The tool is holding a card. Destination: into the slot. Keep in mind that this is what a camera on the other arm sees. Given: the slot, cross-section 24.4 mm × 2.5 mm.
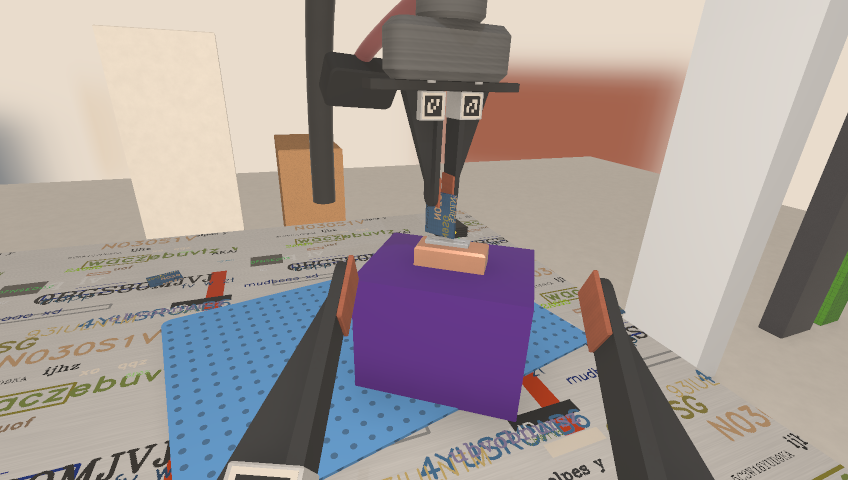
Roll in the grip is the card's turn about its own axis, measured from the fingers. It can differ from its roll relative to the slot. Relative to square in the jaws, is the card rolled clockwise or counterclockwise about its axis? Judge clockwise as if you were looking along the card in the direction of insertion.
Counterclockwise

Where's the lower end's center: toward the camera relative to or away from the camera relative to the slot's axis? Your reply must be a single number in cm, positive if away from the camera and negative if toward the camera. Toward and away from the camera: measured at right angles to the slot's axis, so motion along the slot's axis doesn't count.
-0.1

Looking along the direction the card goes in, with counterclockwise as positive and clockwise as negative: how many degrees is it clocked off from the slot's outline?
-19°

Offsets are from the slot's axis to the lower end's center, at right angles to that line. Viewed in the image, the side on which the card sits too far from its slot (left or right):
Left

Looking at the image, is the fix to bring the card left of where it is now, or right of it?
The fix is to bring it right.

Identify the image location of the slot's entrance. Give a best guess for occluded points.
(447,239)

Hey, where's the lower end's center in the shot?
(439,235)

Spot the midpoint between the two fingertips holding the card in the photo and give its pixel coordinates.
(440,204)

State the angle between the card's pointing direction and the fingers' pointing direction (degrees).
1°

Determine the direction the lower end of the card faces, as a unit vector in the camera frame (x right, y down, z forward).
[-0.03, 0.92, 0.39]

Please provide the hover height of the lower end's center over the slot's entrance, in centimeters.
0.4 cm

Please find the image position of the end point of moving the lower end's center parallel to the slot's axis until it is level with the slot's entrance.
(439,240)

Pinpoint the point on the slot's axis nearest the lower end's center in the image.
(448,234)

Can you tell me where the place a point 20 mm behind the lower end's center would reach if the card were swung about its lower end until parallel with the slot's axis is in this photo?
(440,208)
